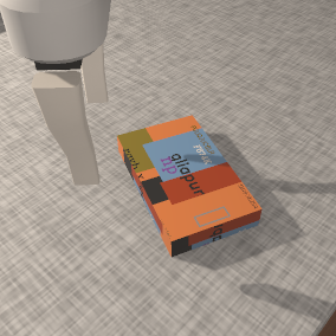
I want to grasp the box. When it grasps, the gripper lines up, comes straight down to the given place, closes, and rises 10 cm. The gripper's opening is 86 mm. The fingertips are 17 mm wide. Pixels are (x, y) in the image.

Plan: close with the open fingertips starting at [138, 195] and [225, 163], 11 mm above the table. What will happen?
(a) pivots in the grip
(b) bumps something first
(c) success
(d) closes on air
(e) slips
c
